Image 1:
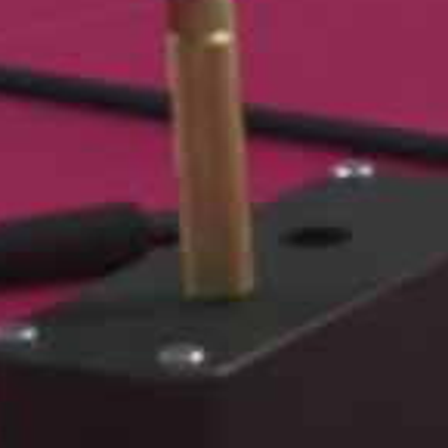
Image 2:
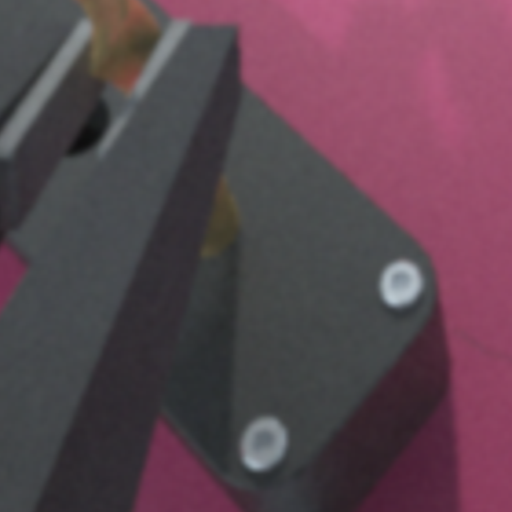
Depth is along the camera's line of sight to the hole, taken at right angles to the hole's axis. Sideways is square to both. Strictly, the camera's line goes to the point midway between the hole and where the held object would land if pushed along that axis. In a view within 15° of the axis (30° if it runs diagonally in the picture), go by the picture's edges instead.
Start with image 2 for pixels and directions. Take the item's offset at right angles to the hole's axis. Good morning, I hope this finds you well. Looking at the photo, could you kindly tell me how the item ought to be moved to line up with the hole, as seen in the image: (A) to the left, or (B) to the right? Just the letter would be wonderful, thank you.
A
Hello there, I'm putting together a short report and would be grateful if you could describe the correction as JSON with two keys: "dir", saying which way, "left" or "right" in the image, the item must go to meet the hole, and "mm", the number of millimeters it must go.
{"dir": "left", "mm": 8.5}
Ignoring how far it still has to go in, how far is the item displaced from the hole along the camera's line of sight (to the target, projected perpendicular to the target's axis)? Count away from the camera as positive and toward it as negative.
-24.1 mm
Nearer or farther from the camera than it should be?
nearer
